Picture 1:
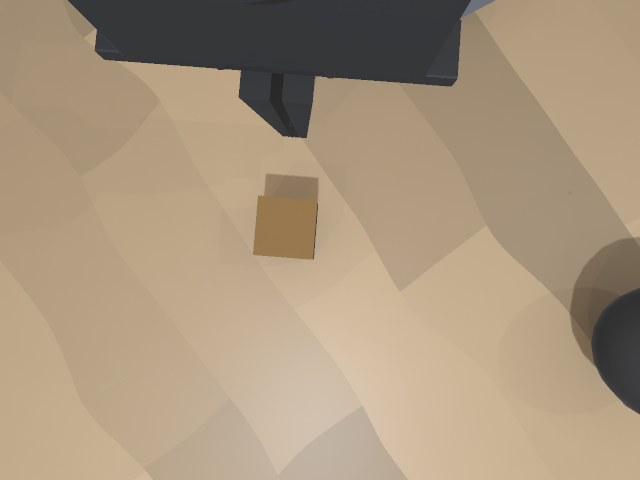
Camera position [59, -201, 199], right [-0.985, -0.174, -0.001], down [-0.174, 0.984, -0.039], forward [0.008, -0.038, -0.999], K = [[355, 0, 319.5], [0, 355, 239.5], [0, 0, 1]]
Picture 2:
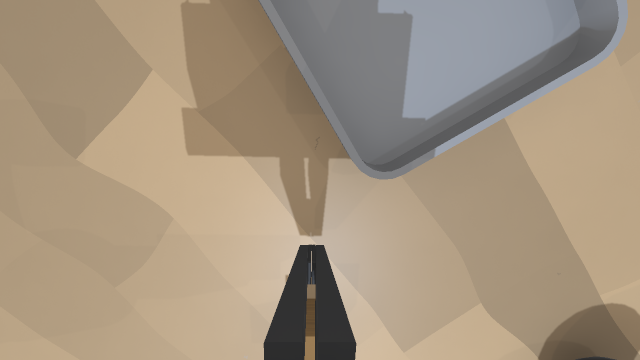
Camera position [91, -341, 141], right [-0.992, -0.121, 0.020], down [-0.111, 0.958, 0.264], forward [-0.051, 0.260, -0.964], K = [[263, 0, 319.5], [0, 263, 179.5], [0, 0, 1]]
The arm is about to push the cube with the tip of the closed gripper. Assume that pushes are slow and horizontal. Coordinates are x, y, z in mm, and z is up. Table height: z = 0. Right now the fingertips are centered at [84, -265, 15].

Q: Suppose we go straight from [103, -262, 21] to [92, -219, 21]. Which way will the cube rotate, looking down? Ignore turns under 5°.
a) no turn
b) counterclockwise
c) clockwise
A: b
